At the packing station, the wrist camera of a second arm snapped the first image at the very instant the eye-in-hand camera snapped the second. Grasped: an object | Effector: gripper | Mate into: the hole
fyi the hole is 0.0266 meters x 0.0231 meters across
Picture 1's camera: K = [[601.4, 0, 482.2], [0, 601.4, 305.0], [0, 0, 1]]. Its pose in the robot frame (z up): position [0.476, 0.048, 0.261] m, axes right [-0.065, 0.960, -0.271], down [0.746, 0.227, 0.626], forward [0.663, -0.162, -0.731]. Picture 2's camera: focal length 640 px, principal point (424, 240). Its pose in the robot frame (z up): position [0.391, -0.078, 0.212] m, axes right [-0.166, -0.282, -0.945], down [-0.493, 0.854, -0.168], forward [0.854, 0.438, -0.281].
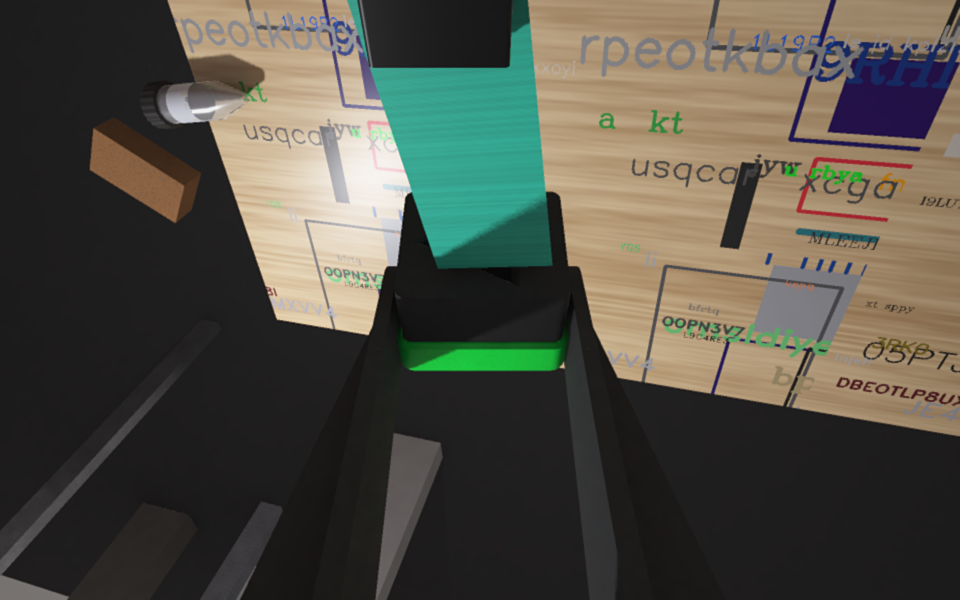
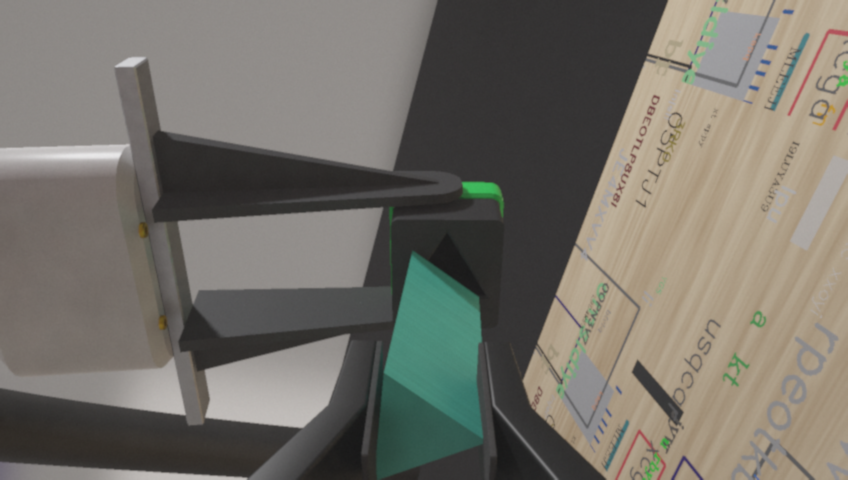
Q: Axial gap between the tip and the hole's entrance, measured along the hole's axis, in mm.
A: 4.4 mm
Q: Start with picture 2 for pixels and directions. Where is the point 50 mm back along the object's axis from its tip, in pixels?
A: (422, 368)
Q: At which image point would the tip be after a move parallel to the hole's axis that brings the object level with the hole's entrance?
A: (432, 284)
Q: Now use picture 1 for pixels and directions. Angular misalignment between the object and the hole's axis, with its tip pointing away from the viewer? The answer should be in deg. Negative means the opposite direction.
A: 3
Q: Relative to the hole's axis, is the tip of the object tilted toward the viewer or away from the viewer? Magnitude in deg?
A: Away, 3°
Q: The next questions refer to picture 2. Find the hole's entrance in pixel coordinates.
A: (446, 276)
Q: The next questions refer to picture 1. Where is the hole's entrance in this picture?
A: (482, 240)
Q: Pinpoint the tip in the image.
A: (496, 241)
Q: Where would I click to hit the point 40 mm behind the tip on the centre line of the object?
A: (467, 93)
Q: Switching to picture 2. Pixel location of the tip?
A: (432, 291)
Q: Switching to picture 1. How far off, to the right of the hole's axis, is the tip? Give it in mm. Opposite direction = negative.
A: 3.3
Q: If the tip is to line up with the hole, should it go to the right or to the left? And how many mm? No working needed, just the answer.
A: Left, 3.3 mm
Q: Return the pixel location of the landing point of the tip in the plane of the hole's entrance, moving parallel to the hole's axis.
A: (496, 254)
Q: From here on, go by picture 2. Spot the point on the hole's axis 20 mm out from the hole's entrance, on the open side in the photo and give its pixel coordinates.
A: (447, 309)
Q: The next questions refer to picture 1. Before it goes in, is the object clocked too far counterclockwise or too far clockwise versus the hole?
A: counterclockwise
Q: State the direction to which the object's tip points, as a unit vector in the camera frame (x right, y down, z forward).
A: [0.15, 0.57, 0.81]
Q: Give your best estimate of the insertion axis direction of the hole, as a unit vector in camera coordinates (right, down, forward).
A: [0.00, 0.61, 0.79]
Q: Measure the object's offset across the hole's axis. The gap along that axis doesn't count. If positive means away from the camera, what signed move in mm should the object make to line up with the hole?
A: +4.5 mm
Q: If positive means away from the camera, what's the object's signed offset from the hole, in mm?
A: -4.5 mm
